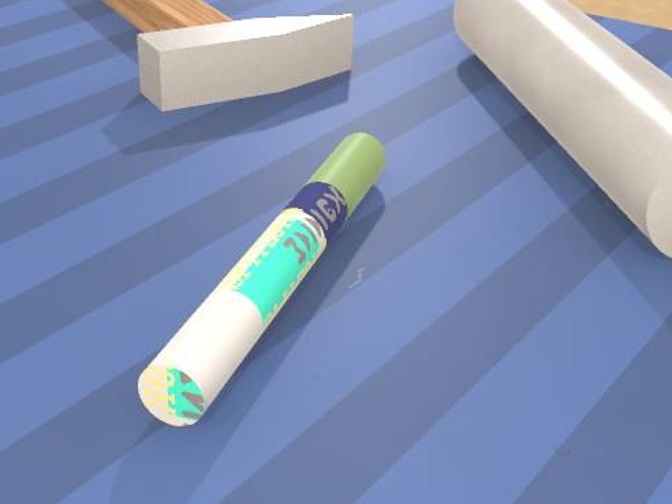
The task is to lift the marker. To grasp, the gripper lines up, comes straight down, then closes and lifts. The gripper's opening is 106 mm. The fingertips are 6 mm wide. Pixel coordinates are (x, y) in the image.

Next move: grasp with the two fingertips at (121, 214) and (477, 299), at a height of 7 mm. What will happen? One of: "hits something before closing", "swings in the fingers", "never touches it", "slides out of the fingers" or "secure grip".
secure grip
